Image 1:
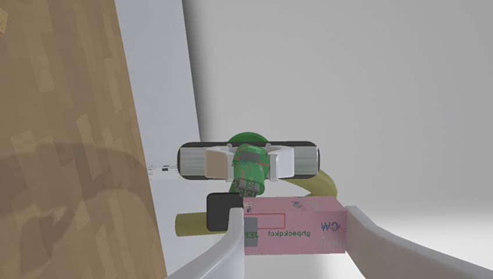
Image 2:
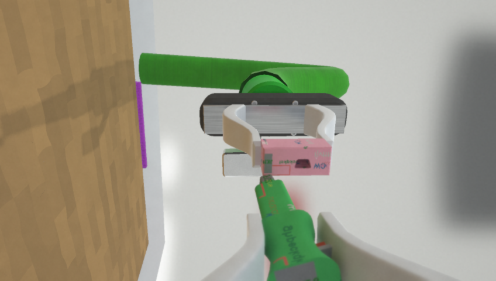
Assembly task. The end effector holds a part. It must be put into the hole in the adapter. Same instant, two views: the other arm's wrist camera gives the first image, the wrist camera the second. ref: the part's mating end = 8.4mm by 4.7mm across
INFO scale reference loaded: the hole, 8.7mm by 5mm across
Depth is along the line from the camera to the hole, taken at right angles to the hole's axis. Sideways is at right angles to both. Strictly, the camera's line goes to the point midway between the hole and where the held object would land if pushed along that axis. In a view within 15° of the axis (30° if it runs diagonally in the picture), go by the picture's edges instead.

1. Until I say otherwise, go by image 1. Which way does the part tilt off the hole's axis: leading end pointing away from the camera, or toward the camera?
Toward

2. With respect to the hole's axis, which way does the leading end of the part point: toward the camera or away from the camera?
Toward

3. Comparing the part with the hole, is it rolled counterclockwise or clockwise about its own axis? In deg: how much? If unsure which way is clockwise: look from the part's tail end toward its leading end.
Counterclockwise, 13.9°

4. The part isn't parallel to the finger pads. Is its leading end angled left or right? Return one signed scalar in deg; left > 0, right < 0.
2.5

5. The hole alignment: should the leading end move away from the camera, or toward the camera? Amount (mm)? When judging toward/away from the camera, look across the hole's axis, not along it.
Away, 12 mm

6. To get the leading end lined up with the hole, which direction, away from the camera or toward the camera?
Away

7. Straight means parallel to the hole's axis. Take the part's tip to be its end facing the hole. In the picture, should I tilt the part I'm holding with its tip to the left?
No

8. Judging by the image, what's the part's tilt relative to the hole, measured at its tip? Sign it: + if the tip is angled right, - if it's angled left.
-2.2°

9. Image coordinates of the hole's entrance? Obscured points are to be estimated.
[295, 212]

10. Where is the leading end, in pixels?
[247, 193]

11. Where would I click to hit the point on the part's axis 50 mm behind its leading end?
[250, 166]

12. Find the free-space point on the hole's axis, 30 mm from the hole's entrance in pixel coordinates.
[285, 189]

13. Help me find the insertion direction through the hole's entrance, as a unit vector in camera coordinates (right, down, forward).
[0.01, 0.14, -0.99]

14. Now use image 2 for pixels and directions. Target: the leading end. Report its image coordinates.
[266, 179]

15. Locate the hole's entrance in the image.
[302, 163]

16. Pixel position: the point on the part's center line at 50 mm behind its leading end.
[285, 234]

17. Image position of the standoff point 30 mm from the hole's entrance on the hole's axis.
[317, 189]

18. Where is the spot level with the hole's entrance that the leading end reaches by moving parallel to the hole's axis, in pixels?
[266, 177]

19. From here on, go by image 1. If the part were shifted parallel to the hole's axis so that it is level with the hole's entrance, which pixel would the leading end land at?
[247, 194]
